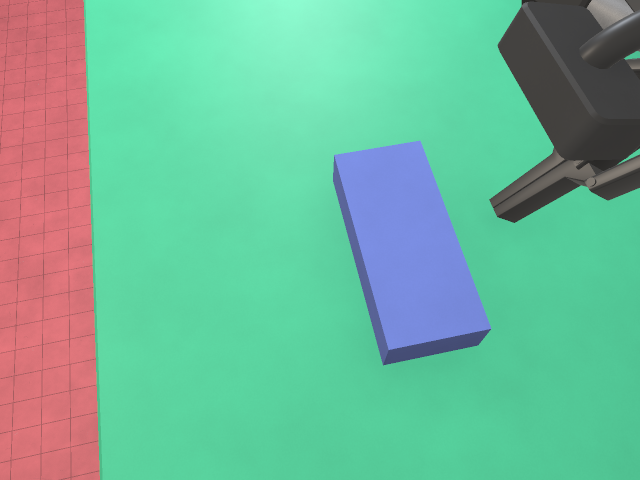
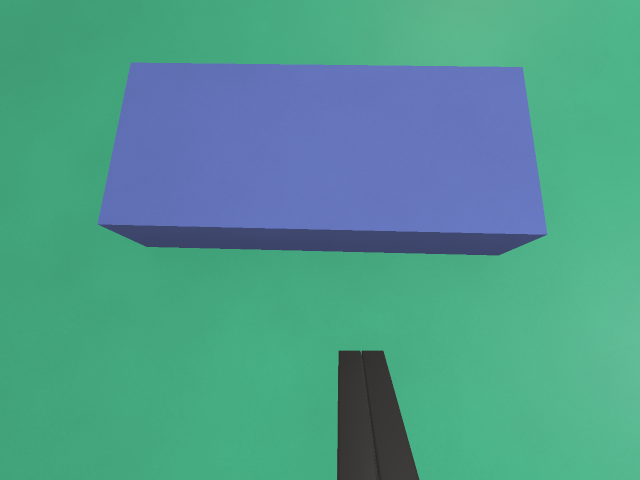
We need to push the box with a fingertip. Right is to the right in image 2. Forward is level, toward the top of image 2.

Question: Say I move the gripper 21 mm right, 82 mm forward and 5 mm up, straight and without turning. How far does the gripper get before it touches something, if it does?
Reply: About 34 mm
